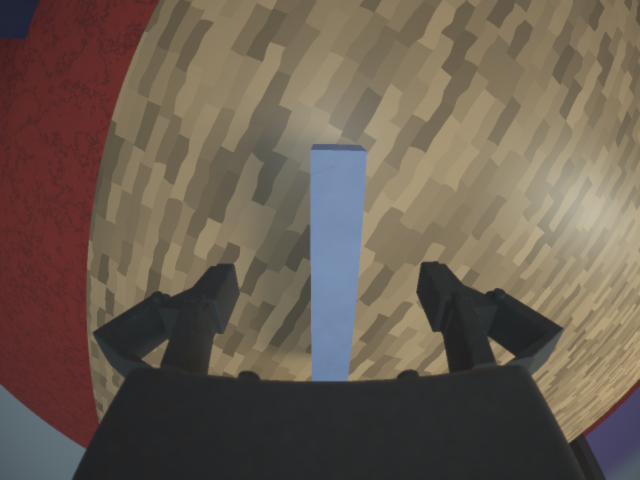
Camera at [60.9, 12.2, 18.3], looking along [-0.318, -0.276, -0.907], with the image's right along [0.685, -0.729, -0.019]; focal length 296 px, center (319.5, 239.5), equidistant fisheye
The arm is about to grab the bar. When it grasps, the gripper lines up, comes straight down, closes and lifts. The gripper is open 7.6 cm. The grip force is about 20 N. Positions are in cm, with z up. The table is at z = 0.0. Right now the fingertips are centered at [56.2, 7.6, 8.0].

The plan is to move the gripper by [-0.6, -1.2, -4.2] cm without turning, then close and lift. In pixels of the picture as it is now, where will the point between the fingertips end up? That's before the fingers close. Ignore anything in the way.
[334, 258]

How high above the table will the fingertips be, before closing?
3.8 cm

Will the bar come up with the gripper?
No
